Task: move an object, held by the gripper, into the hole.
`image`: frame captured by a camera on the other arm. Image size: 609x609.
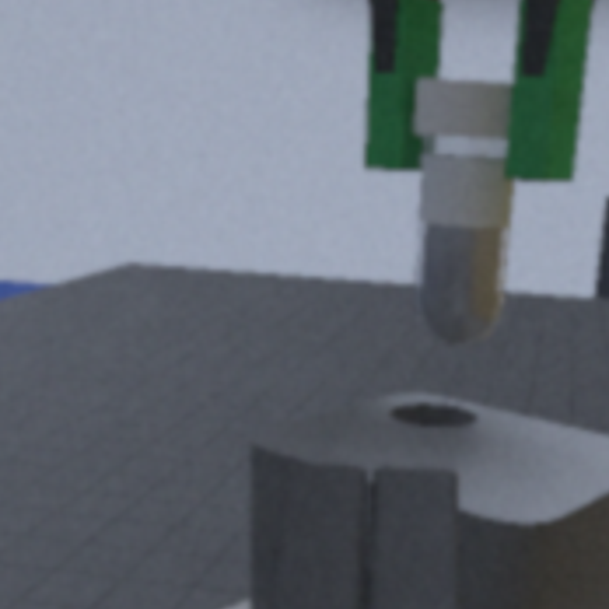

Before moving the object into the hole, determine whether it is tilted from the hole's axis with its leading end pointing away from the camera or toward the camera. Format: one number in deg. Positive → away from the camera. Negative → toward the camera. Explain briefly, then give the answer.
If it were straight, the object would be seen about 79° from end-on
It's seen about 79° from end-on
Its upper end leans 79 - 79 = 0°
So: 0

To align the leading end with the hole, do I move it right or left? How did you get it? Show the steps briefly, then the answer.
Leading end at [454, 345], hole at [433, 414]
Gap along the axis ≈ 17.6 mm
Pushed straight in, it lands at [449, 415]
Its miss has a component of 15.8 px right
Scale that way ≈ 4.02 px/mm
Offset = 15.8 / 4.02 = 3.9 mm
So: Left

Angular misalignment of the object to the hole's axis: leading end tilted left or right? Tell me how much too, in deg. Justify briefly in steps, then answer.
Leading end at [454, 345]
50 mm back along its center line: [472, 124]
If it were straight, that would be at [471, 123]
The difference has a component of 1.1 px right
At about 4.46 px/mm, that's 1.1 / 4.46 = 0.2 mm
Its upper end leans asin(0.2 / 50) = 0° that way
So: 0°

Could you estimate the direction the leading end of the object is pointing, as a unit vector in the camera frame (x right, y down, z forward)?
[-0.05, 0.93, 0.37]

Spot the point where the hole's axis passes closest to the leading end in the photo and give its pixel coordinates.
[438, 344]

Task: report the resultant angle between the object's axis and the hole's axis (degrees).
0

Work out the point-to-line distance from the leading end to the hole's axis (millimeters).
3.9
